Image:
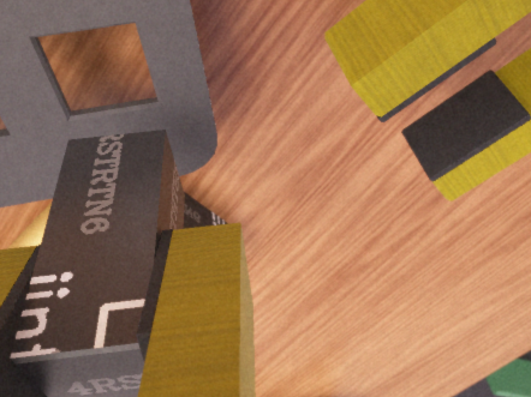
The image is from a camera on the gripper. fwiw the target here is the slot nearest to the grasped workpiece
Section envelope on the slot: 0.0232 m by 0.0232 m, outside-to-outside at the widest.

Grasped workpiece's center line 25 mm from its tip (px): [118, 251]
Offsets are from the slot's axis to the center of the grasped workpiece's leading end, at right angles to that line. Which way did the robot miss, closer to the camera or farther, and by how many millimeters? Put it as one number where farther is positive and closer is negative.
+8.5 mm
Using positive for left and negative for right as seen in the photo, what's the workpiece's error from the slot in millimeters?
-7.5 mm
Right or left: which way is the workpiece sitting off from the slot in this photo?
right
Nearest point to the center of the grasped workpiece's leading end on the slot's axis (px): [96, 136]
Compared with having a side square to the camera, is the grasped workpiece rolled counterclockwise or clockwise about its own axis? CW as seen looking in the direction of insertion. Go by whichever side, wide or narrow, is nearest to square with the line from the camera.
Counterclockwise
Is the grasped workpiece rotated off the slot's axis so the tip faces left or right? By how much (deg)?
5° right
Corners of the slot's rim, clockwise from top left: [34, 39], [135, 24], [158, 103], [70, 118]
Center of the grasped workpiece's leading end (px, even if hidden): [130, 167]
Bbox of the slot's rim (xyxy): [34, 24, 158, 118]
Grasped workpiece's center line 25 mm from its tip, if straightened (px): [130, 249]
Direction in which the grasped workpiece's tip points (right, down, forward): [-0.11, -0.74, 0.67]
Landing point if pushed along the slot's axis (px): [130, 104]
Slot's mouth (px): [100, 74]
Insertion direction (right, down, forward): [-0.20, -0.72, 0.66]
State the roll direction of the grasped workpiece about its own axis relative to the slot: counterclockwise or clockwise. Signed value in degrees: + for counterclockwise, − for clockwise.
0
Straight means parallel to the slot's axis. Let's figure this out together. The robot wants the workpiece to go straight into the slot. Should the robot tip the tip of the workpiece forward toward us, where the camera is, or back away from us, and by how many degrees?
Back away from us, 2 degrees.
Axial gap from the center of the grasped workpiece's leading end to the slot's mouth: 24.7 mm
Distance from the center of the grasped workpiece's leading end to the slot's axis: 11.3 mm
